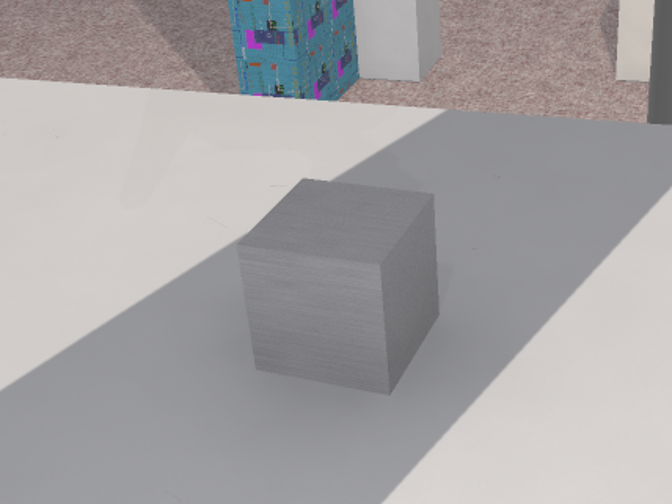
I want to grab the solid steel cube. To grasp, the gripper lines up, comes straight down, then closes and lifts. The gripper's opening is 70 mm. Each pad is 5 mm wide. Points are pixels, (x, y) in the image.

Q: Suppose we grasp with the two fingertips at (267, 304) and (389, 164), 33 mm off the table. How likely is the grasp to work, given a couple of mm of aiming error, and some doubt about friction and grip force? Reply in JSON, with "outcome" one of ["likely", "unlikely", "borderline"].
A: {"outcome": "borderline"}
